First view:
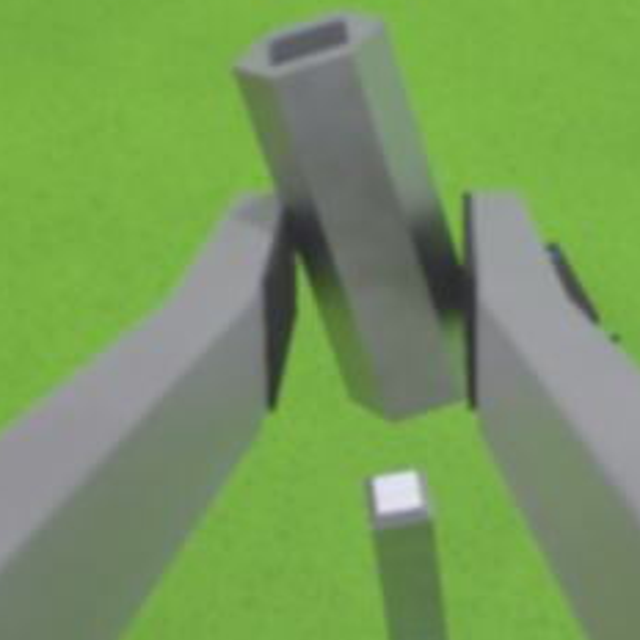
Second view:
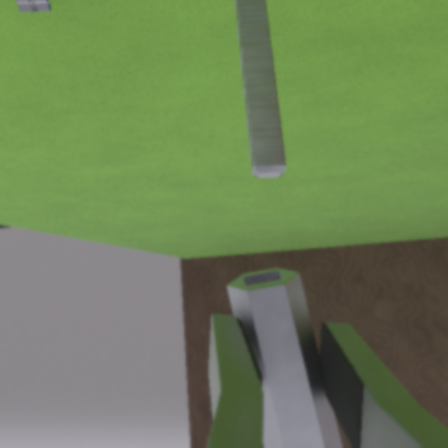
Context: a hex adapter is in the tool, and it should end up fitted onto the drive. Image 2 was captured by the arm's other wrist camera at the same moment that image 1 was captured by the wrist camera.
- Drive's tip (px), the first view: x=397, y=492
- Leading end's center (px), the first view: x=420, y=381
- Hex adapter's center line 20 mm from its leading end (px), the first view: x=356, y=189
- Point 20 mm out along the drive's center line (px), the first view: x=378, y=360
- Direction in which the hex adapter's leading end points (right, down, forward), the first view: [0.27, 0.88, 0.38]
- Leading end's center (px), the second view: x=262, y=278
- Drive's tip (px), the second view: x=269, y=174
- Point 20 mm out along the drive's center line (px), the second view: x=281, y=283
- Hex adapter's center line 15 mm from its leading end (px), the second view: x=283, y=363
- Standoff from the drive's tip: 19 mm
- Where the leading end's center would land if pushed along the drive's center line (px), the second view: x=251, y=172
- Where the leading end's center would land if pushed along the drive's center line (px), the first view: x=435, y=507
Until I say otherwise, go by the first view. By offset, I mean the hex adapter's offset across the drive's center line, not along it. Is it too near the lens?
Yes
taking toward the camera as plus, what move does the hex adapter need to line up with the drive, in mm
-2 mm
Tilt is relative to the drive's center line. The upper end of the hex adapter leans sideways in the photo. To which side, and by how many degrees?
Left, 10°
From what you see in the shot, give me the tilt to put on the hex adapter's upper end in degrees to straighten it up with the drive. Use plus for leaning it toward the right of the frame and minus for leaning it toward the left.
10°
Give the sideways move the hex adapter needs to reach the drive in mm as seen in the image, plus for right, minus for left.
-4 mm
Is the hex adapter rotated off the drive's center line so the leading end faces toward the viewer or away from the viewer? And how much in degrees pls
18° toward
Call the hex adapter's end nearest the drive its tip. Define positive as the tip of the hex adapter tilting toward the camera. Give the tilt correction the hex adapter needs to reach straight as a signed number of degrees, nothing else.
-18
